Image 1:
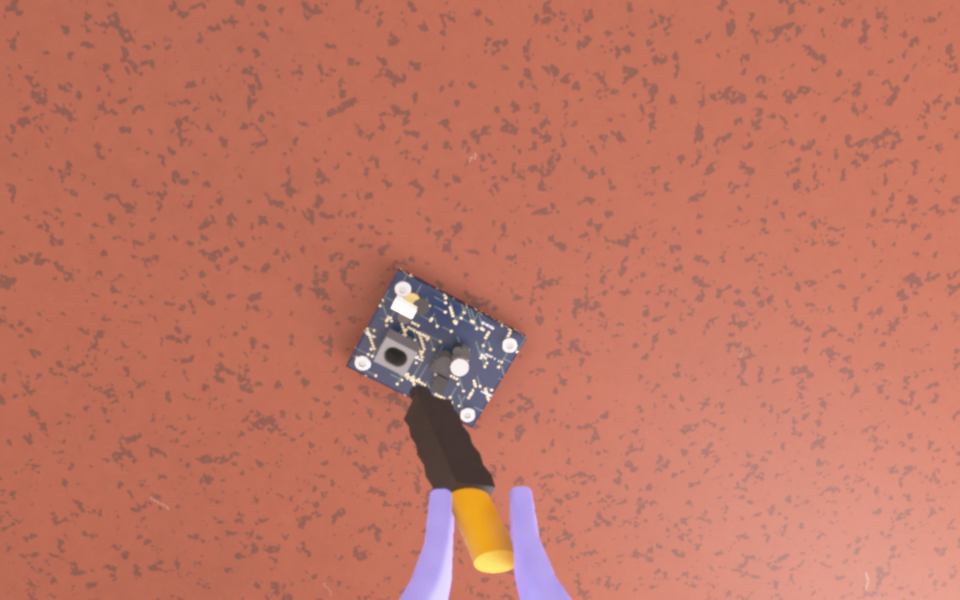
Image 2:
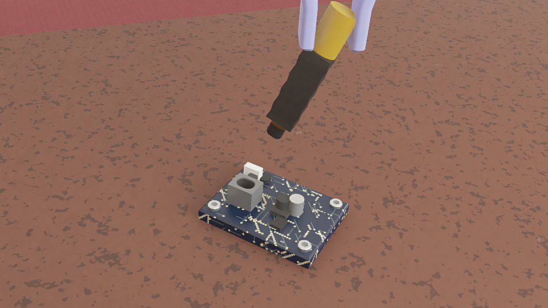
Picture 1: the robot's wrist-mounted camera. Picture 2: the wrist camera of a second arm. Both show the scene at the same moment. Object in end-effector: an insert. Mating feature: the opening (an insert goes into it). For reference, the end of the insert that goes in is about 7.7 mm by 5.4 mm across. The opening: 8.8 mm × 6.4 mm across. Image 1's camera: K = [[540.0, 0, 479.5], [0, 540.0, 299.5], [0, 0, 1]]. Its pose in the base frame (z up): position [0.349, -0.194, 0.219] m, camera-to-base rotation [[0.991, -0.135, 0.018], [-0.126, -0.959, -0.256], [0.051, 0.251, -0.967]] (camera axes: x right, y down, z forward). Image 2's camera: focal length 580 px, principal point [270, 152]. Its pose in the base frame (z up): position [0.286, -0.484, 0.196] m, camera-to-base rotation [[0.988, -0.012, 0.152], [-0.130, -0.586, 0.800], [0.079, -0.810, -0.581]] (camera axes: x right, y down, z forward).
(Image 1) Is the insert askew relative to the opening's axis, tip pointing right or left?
left
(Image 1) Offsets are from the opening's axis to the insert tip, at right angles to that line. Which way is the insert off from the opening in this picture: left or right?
right
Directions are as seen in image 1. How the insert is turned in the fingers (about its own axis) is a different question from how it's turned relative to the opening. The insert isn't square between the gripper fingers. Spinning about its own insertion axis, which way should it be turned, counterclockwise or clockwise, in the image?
counterclockwise
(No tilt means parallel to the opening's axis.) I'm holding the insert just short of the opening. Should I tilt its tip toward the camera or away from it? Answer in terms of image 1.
Away from the camera.
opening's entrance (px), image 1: [395, 356]
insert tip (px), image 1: [419, 392]
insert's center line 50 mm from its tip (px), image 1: [468, 498]
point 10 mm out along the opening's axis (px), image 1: [392, 366]
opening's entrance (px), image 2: [245, 183]
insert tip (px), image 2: [273, 133]
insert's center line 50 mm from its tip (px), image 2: [321, 51]
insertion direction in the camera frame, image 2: [-0.08, 0.81, 0.58]
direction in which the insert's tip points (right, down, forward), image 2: [-0.38, 0.63, 0.68]
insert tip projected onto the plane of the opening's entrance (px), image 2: [268, 186]
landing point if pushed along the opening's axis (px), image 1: [424, 359]
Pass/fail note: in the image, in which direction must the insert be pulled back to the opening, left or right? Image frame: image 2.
Left
